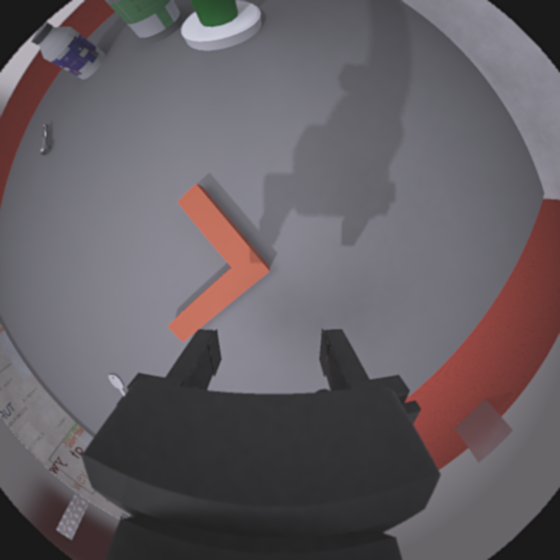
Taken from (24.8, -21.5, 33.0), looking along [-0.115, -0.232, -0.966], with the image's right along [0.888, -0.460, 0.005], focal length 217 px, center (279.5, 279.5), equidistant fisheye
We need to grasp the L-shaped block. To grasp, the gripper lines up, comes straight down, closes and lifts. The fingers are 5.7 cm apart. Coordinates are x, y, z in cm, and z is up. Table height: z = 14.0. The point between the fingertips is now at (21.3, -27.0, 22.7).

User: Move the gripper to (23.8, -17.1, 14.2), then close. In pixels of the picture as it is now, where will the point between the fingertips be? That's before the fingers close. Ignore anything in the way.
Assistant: (245, 184)

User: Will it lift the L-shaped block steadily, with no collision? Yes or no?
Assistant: No

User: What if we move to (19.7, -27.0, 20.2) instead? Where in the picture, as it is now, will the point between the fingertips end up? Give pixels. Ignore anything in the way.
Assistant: (250, 334)
